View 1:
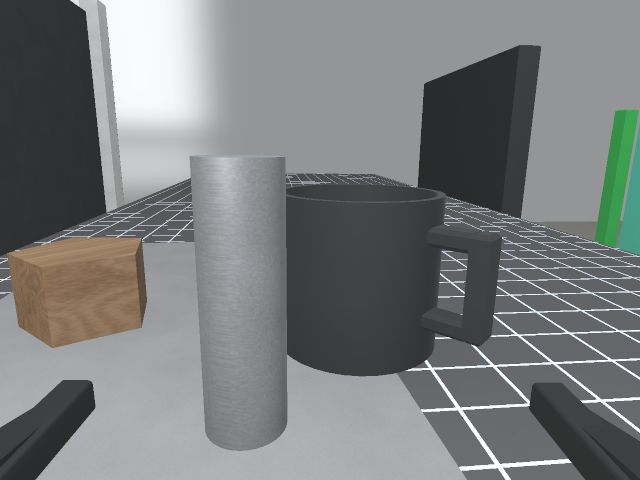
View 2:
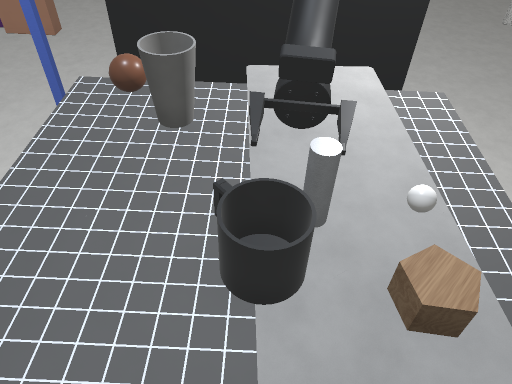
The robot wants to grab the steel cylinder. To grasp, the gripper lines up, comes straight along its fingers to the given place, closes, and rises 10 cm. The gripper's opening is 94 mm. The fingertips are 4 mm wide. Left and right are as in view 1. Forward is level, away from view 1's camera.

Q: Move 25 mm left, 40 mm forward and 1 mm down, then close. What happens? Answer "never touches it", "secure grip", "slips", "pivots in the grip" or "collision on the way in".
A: never touches it
